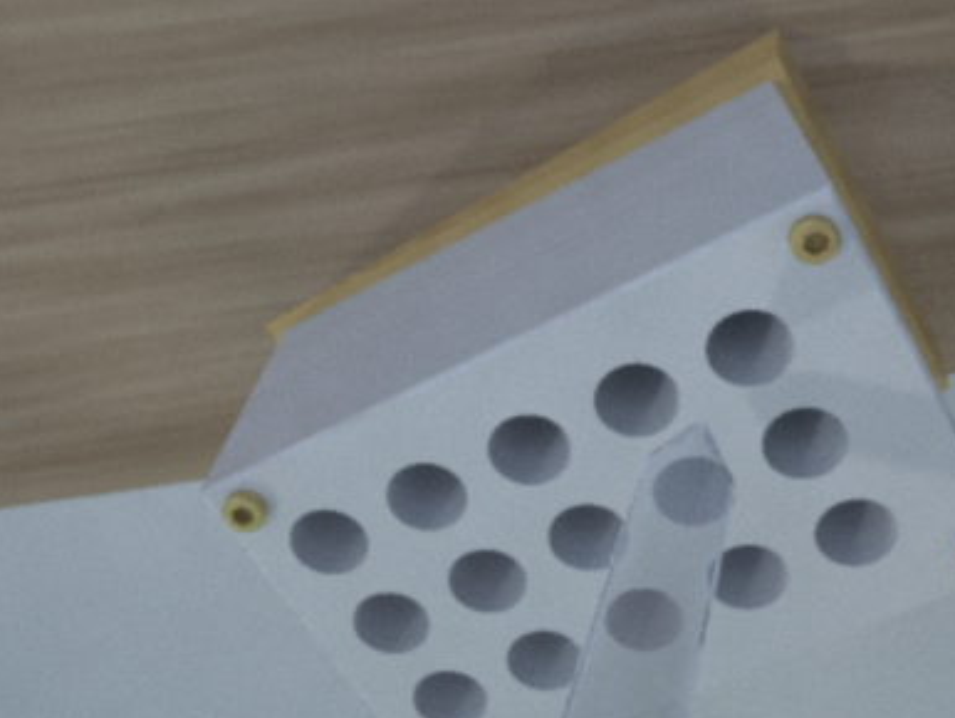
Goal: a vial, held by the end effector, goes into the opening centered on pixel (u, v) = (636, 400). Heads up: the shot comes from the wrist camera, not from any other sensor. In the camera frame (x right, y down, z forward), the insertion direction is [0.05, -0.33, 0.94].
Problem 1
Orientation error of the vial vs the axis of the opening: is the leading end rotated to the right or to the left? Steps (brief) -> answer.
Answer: Leading end at (700, 431)
30 mm back along its center line: (656, 598)
If it were straight, that would be at (728, 597)
The difference has a component of 71.6 px to the left
At about 9.2 px/mm, that's 71.6 / 9.2 = 7.8 mm
Its rear end leans asin(7.8 / 30) = 15° that way, so its leading end points to the right
Answer: Right

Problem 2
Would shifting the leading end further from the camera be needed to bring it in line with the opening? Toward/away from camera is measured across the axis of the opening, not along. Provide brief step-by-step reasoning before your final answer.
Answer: Leading end at (700, 431), opening at (636, 400)
Gap along the axis ≈ 10.4 mm
Pushed straight in, it lands at (692, 388)
Its miss has a component of 6.7 px nearer to the camera
Scale that way ≈ 5.92 px/mm
Offset = 6.7 / 5.92 = 1.1 mm
Answer: Yes

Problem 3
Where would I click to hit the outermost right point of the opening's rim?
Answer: (680, 396)

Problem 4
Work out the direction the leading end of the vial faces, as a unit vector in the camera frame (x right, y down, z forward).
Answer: [0.30, -0.36, 0.88]

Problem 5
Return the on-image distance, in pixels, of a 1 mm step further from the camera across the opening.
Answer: 5.9
